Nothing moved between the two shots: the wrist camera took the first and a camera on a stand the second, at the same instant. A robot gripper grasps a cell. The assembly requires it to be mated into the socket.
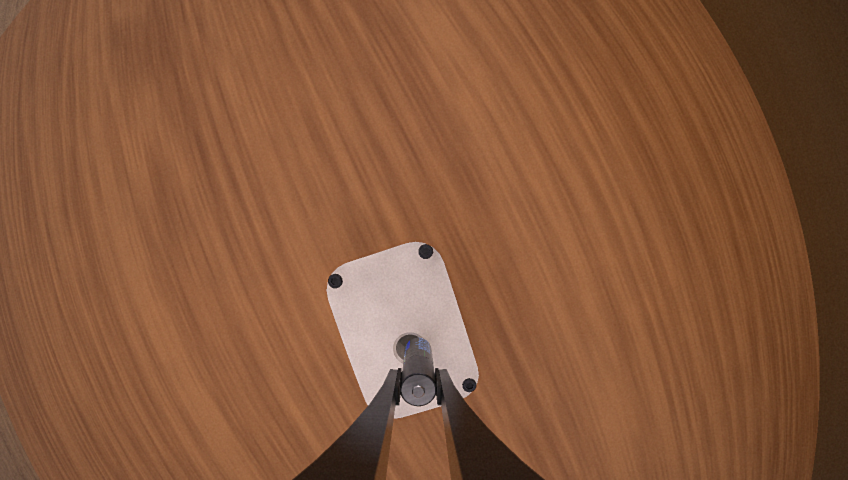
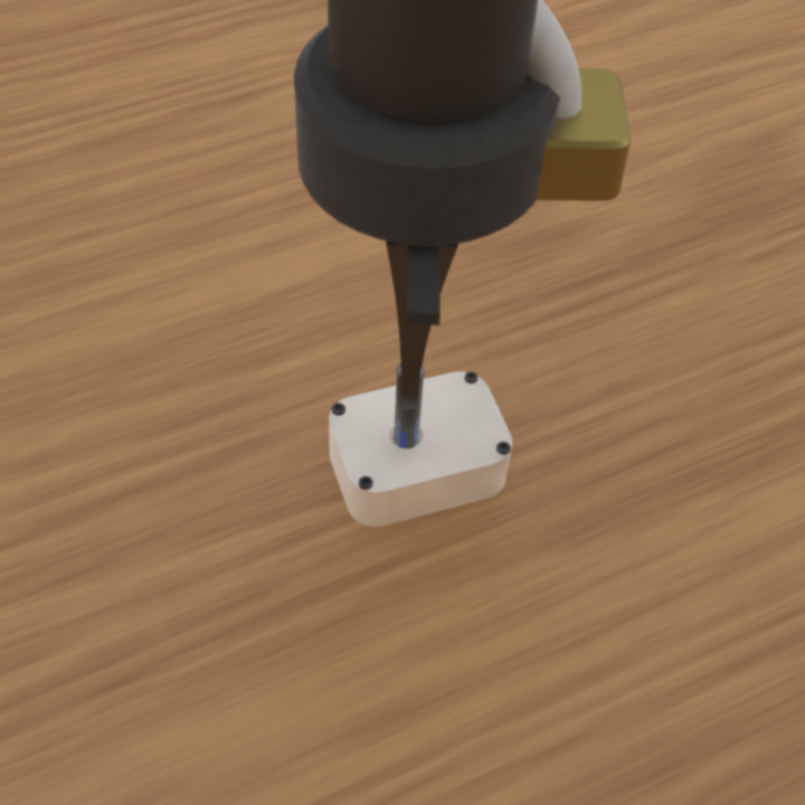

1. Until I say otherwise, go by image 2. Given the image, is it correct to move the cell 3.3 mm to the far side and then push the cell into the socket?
Yes. It's already straight, so go ahead.
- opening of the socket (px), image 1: (410, 349)
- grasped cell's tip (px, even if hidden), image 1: (418, 350)
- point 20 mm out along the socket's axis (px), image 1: (408, 363)
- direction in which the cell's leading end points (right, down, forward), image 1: [0.00, 0.02, 1.00]
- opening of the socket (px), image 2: (406, 434)
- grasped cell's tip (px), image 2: (406, 438)
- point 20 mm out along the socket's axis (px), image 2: (407, 404)
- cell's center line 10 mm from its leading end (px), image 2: (407, 424)
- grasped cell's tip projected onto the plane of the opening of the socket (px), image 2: (406, 441)
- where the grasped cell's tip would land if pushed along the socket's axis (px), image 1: (418, 349)
